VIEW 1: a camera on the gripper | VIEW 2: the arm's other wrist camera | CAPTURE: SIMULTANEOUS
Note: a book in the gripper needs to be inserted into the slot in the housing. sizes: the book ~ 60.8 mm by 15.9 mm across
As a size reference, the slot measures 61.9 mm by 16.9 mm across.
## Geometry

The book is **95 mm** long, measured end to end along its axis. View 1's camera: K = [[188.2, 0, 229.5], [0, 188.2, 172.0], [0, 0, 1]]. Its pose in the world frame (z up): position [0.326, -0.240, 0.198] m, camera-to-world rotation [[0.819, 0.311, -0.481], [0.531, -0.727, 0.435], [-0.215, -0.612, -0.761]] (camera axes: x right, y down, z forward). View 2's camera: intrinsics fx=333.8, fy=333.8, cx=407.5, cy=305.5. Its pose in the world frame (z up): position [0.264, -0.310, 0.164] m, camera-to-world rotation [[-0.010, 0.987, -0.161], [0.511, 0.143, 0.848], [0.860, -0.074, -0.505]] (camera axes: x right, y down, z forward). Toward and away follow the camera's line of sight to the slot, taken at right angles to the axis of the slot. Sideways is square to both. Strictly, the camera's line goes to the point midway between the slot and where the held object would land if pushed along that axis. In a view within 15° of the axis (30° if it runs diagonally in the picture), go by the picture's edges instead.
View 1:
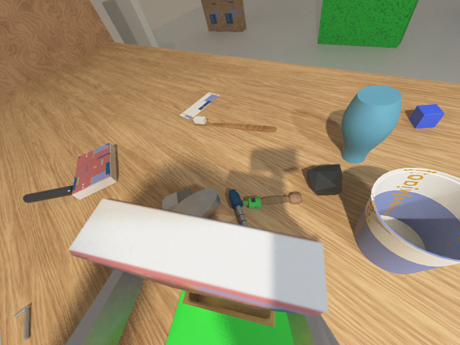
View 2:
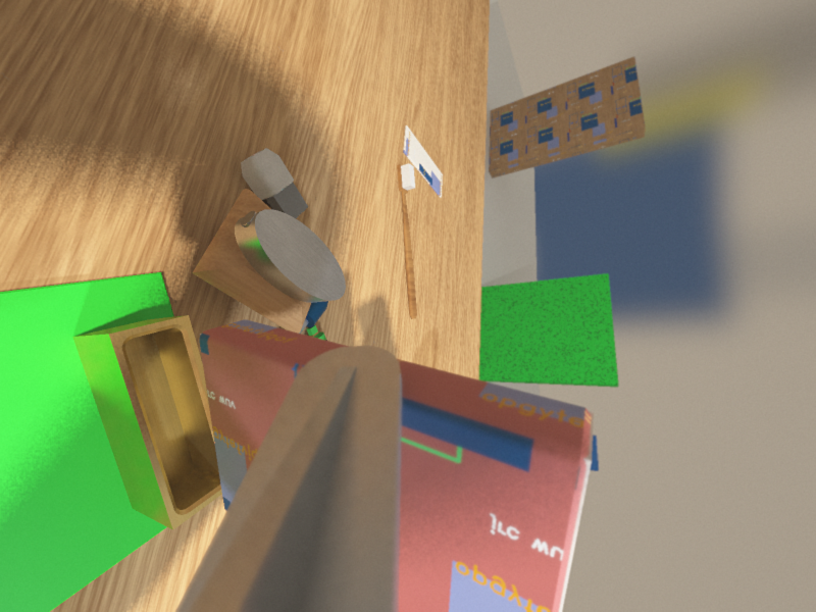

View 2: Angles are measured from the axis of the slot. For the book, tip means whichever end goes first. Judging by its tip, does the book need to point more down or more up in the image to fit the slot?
down
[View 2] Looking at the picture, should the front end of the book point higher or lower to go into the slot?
lower
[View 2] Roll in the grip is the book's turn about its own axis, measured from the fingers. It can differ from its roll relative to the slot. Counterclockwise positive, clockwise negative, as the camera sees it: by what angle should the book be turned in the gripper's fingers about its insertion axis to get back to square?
11.8°
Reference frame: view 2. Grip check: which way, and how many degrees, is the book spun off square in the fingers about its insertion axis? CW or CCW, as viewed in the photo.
CW 11.8°
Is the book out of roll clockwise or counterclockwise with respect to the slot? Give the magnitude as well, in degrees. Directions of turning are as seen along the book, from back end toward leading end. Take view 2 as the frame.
clockwise, 0.3 degrees
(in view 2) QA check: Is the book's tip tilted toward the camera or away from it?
The tip is tilted 7.3° toward the camera.
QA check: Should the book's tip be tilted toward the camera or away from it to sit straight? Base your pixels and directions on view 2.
The tip should be tilted 7.3° away from the camera.
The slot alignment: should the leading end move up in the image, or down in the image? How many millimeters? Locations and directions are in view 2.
down, 3.5 mm
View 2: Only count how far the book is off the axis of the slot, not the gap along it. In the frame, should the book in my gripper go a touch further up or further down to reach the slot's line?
down
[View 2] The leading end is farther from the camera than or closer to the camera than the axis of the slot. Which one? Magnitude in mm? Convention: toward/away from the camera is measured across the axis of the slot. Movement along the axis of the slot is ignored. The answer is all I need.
farther, 1.6 mm
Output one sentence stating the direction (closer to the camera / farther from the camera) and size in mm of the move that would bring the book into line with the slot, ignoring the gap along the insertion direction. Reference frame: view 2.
Move it 1.6 mm closer to the camera.
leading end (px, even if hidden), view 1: (216, 283)
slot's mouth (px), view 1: (227, 295)
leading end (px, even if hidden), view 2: (235, 416)
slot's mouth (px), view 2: (181, 418)
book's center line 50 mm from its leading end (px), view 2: (363, 478)
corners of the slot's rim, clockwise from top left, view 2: (124, 340), (181, 325), (227, 481), (180, 514)
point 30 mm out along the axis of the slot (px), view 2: (232, 428)
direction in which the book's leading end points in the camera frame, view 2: [-0.87, -0.15, 0.47]
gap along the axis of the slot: 26.8 mm
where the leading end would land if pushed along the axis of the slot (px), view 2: (189, 408)
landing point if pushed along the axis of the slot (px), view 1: (226, 289)
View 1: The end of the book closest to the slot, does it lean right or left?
It leans left.
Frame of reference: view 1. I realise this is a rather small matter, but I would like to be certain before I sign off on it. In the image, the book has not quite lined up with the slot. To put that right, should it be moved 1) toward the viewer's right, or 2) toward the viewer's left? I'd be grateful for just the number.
1
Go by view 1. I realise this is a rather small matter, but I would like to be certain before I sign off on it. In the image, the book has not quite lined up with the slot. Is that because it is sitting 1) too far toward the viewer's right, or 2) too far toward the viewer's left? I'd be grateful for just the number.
2
